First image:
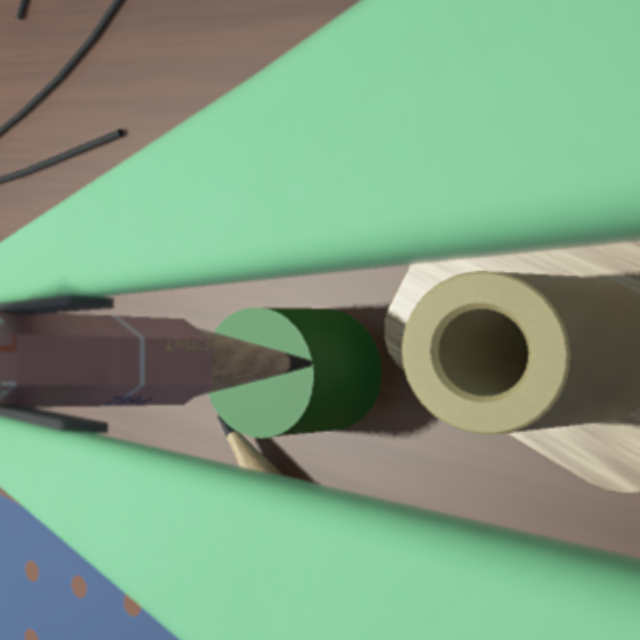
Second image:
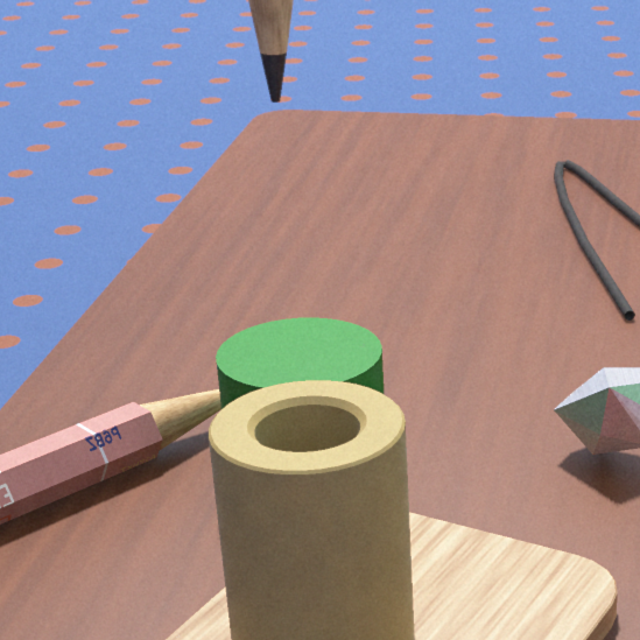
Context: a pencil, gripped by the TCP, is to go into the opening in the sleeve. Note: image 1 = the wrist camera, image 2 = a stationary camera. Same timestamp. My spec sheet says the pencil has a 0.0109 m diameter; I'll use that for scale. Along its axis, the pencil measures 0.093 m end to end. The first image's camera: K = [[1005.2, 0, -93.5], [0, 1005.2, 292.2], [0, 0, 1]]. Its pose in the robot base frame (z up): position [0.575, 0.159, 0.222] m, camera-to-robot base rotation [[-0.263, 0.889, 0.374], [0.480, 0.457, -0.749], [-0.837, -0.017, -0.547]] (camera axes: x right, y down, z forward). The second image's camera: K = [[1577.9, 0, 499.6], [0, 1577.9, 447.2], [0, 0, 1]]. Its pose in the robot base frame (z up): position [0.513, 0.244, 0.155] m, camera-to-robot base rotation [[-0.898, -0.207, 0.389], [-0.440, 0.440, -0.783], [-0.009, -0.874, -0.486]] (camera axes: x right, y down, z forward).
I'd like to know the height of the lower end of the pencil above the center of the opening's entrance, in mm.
44.7

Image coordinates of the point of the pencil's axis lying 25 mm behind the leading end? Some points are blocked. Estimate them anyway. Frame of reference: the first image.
[179, 361]

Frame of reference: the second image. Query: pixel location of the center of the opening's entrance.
[307, 423]

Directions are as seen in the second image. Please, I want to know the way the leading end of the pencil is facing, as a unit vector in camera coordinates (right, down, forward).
[-0.02, 0.89, 0.45]

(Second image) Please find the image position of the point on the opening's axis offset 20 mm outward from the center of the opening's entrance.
[296, 287]

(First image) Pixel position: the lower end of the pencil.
[308, 363]

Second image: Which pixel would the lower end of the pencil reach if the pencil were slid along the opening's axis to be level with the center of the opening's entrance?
[301, 422]

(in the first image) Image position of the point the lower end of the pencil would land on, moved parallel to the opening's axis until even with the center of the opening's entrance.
[477, 357]

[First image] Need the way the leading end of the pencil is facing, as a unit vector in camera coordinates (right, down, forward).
[0.86, 0.04, 0.51]

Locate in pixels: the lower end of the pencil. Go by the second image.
[275, 101]

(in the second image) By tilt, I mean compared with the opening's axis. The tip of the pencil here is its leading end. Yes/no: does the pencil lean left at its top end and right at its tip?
no

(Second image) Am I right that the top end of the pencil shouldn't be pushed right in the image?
Yes

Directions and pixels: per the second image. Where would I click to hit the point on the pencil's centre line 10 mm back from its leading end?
[271, 18]

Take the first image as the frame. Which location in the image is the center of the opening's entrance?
[479, 352]

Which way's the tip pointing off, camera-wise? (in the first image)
Toward the camera.

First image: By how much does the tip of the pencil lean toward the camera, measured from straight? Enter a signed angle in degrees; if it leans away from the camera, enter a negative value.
2°

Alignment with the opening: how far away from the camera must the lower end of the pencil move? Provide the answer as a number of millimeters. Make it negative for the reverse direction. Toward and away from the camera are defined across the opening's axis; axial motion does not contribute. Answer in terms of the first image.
-0.3
